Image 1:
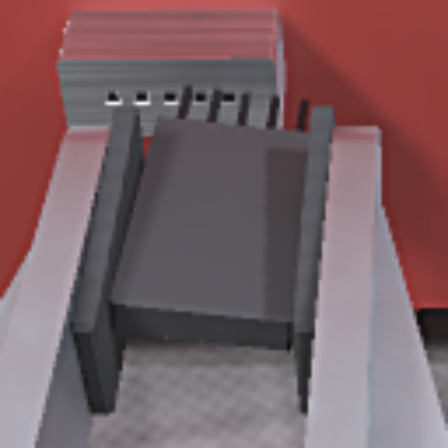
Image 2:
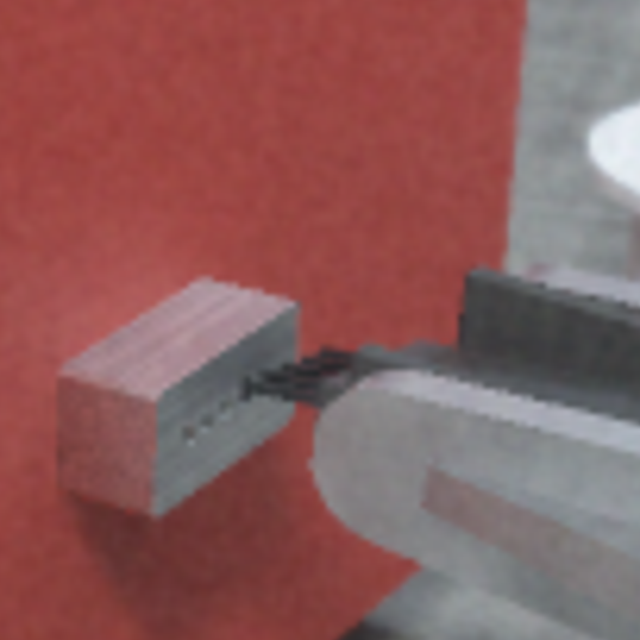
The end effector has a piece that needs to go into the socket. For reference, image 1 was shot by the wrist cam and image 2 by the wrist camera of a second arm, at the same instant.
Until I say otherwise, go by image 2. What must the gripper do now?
Tilt the piece's rear end 3 degrees away from the camera, pivoting on its tip. Roll it 7 degrees counterclockwise, as seen from its rear end. Shift the piece 3.4 mm down in the image and 5.9 mm toward the camera. Then push it straight in.
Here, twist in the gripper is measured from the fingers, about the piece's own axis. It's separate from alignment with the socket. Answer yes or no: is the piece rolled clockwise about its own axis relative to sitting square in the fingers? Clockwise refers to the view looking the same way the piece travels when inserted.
Yes
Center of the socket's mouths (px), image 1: [170, 98]
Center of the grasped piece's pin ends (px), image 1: [246, 96]
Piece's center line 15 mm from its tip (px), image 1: [225, 205]
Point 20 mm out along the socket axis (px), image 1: [142, 257]
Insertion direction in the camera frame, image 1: [-0.01, -0.63, 0.78]
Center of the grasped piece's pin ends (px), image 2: [283, 367]
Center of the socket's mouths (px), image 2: [228, 407]
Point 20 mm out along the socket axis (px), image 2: [507, 482]
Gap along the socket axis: 0.4 mm
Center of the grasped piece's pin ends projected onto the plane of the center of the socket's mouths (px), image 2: [278, 366]
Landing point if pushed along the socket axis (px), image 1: [247, 93]
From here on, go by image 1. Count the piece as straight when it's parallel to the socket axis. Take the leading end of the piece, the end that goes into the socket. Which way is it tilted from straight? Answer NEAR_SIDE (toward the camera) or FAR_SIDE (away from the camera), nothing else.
FAR_SIDE
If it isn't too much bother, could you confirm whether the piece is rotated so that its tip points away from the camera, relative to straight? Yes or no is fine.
Yes
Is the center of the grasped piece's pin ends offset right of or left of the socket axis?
Right
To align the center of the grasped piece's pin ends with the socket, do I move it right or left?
Left
